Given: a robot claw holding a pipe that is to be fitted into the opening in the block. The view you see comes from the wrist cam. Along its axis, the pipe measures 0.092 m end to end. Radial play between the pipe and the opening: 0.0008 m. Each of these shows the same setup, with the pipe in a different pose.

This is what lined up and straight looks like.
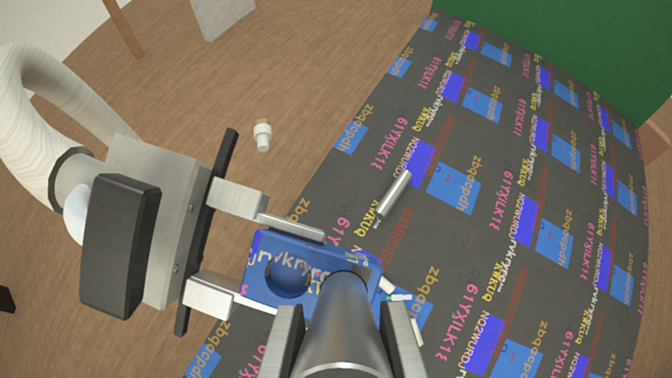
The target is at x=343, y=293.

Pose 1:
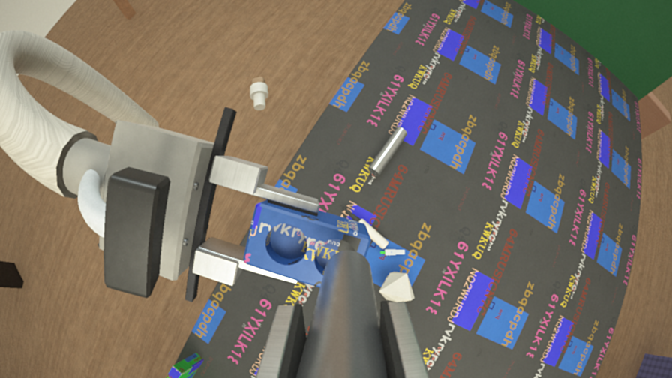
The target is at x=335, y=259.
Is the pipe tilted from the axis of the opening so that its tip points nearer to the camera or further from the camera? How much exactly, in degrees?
nearer, 1°
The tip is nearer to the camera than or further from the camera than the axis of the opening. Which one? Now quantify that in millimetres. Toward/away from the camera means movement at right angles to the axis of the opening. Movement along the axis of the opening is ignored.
nearer, 1 mm
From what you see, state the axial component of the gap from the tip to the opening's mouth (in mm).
21 mm

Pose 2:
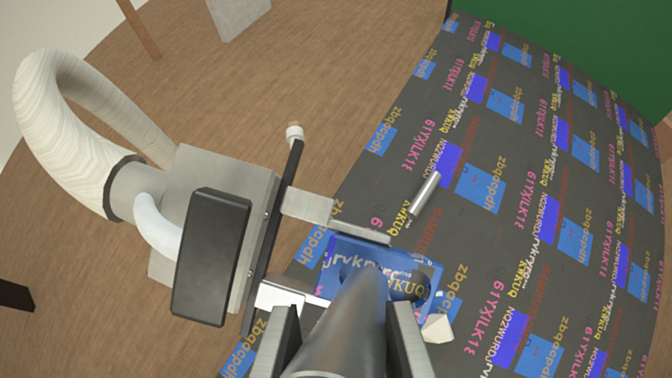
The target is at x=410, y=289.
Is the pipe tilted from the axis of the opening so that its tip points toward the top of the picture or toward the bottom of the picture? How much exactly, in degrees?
up, 3°
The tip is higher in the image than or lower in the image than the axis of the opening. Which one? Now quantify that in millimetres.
higher, 6 mm
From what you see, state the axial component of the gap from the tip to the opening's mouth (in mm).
17 mm

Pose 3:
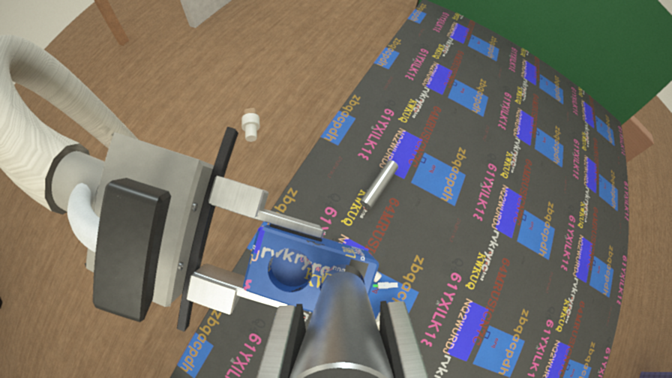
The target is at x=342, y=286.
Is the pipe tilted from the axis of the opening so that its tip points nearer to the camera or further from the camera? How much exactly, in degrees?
further, 3°
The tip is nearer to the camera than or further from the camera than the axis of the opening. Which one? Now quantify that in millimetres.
further, 1 mm
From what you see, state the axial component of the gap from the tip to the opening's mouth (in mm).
11 mm

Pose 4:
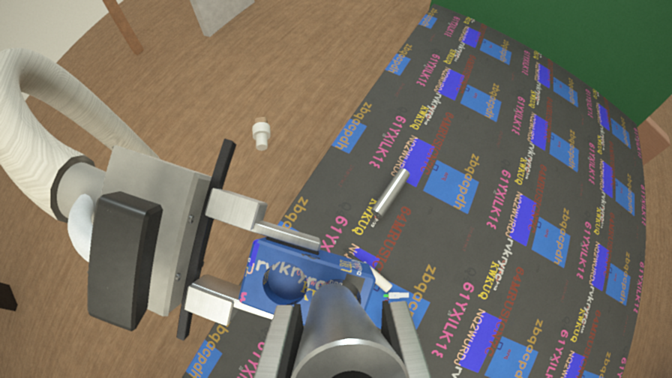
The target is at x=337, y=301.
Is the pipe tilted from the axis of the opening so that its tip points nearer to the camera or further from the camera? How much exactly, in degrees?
further, 8°
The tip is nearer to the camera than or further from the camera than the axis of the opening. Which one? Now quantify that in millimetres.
0 mm
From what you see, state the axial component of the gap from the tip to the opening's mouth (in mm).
7 mm

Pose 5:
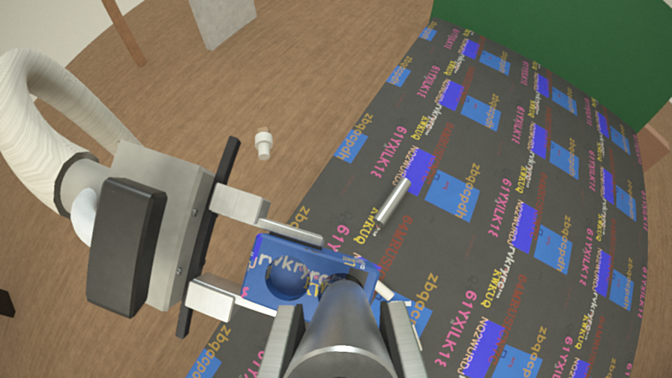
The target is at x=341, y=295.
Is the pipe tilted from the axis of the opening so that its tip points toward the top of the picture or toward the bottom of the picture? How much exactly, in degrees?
down, 3°
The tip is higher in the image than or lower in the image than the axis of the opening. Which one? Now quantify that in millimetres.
lower, 2 mm
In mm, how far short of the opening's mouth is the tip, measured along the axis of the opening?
Can't tell exactly from nearly end-on: roughly 0 to 13 mm. A look from the side would help.

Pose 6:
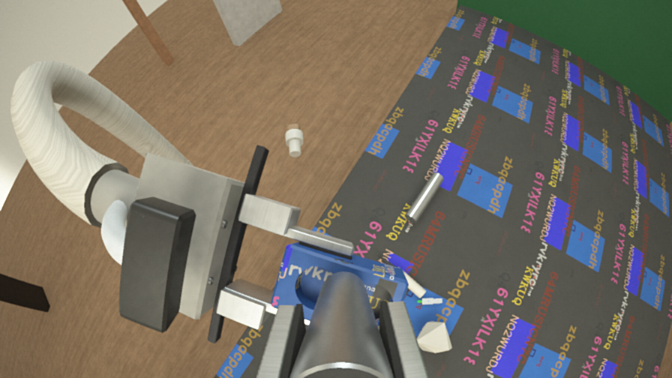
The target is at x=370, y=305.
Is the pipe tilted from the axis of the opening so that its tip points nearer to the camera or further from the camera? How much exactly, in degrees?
further, 2°
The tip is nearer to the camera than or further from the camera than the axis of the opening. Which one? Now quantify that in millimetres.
nearer, 5 mm
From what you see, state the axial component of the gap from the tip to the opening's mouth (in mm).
6 mm

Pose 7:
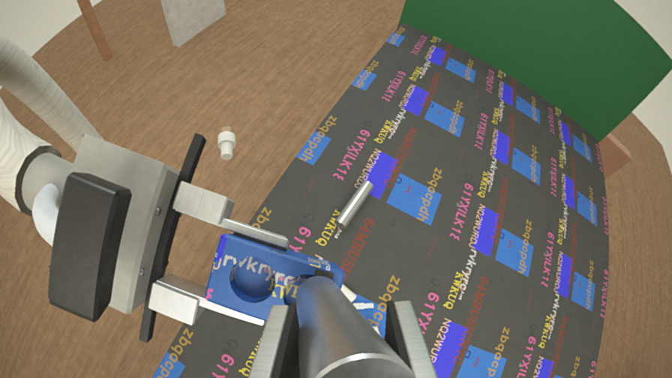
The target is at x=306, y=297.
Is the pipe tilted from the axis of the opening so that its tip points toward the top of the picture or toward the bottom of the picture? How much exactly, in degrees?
0°
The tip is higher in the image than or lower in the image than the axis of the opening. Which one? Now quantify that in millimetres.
higher, 1 mm
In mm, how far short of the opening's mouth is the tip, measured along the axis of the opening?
Can't tell exactly from nearly end-on: roughly 0 to 12 mm. A look from the side would help.
